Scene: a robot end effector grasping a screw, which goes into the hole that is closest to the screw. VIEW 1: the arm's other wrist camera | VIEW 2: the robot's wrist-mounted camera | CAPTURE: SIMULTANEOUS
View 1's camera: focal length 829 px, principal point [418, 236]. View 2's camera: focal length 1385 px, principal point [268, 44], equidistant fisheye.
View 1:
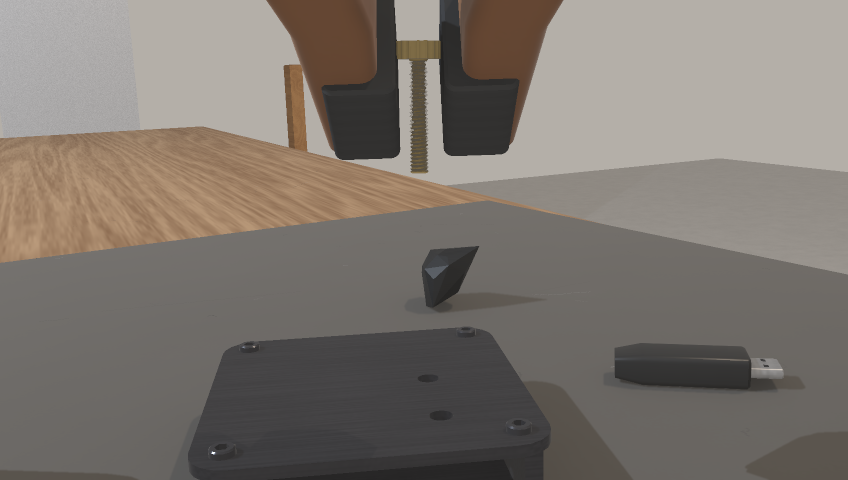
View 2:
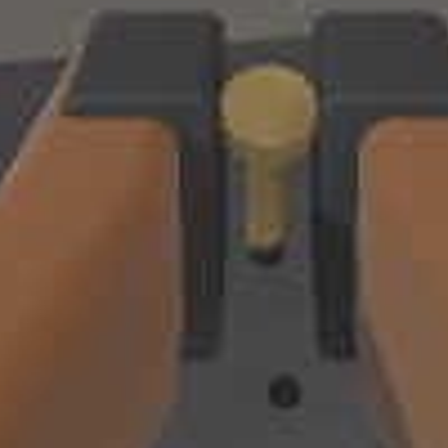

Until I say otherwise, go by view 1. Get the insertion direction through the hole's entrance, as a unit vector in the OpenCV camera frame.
[0.03, 0.98, 0.20]
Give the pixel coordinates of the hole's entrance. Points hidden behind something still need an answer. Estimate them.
[441, 415]
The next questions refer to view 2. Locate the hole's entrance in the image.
[284, 391]
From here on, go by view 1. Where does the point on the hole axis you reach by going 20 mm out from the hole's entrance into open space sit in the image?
[437, 302]
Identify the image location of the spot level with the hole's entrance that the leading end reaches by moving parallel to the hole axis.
[427, 419]
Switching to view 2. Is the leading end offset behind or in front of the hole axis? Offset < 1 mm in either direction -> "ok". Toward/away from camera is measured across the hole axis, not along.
in front
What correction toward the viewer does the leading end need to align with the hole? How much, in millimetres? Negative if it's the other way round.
-1
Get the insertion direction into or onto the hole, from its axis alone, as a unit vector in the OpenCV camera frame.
[0.00, 0.57, 0.82]
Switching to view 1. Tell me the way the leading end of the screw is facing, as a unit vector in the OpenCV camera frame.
[0.01, 0.98, 0.20]
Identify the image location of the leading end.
[419, 172]
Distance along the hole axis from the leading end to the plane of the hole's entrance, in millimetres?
42 mm
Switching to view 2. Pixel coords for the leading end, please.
[262, 234]
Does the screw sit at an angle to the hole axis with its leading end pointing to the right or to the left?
left
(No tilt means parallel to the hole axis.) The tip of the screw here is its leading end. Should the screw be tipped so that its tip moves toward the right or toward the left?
Its tip should move toward the right.
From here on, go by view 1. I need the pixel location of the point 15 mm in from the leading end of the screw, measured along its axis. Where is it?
[418, 76]
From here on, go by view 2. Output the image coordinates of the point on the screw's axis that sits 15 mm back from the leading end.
[267, 143]
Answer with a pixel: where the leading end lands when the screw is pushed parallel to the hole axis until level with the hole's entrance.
[264, 403]
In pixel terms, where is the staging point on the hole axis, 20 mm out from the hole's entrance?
[286, 321]
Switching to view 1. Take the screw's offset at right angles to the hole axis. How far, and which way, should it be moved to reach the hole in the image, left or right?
2 mm right
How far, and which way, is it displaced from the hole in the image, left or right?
2 mm left
